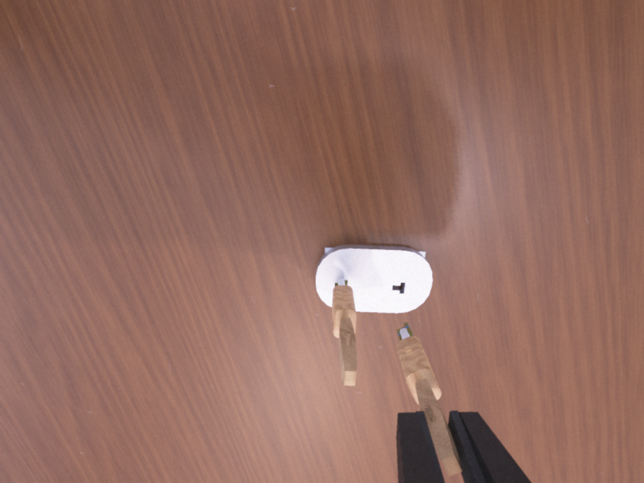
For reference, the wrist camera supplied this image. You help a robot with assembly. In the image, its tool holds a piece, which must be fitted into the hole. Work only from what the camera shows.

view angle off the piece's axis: 30°
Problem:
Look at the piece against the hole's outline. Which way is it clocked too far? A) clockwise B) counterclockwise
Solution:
B
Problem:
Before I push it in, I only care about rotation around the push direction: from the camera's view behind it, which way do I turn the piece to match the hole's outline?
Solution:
Clockwise
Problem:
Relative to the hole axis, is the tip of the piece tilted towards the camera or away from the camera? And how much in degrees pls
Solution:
4° away
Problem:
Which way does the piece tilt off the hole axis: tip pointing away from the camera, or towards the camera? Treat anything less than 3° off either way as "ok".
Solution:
away
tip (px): (403, 329)
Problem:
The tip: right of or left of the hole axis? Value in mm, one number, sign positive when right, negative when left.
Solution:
-3.4
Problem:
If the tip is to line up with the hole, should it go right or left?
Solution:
right
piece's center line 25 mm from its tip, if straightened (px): (415, 368)
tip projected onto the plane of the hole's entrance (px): (392, 293)
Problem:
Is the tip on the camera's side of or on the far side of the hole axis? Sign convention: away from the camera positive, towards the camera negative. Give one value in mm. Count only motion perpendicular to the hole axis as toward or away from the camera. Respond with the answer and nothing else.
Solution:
2.0
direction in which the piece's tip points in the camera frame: [0.00, -0.30, 0.95]
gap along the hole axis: 29.5 mm
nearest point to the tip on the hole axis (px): (410, 322)
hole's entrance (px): (398, 288)
